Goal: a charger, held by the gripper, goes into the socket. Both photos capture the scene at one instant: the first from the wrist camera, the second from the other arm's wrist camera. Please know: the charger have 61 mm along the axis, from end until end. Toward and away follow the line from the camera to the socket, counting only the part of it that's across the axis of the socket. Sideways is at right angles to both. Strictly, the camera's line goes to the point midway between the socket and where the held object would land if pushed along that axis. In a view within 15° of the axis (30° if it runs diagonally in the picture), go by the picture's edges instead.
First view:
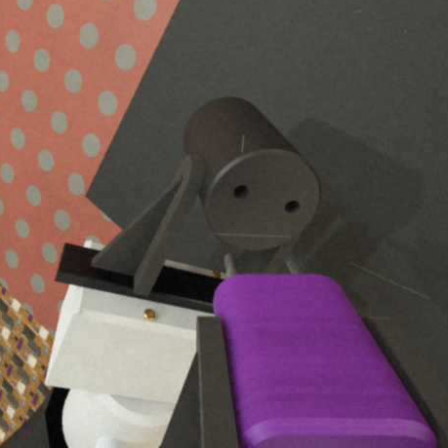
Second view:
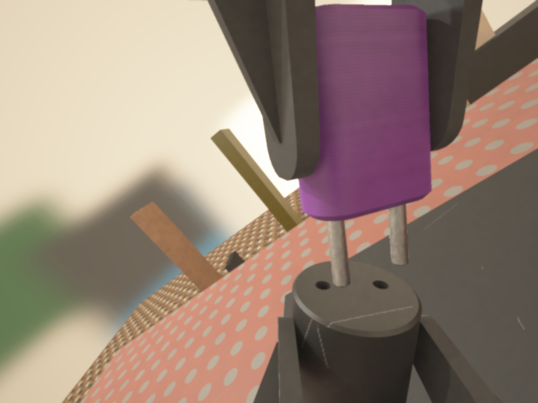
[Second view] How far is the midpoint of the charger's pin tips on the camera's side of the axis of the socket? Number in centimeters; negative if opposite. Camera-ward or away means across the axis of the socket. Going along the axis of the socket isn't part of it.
1.3
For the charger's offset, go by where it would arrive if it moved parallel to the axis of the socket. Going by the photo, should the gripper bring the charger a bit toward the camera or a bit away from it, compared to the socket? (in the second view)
A bit away from the camera, 13 mm.
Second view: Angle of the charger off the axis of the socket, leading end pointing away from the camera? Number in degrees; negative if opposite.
-1
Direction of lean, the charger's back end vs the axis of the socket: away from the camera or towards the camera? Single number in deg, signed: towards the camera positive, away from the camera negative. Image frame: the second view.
-1
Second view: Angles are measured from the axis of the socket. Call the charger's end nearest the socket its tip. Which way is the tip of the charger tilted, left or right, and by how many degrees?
Right, 9 degrees
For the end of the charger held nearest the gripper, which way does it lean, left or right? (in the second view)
left
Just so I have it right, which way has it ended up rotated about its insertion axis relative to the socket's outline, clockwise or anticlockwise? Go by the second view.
Anticlockwise
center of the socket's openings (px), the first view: (267, 199)
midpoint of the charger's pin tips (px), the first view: (261, 258)
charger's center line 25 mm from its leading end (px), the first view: (282, 314)
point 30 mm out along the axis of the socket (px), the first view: (303, 260)
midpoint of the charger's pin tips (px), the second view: (372, 273)
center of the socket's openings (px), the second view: (351, 285)
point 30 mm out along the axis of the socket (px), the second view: (359, 197)
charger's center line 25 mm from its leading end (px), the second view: (364, 180)
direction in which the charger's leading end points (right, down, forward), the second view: [0.15, 0.97, 0.20]
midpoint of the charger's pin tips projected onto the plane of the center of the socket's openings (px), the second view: (367, 313)
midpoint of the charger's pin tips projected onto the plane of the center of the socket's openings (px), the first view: (250, 233)
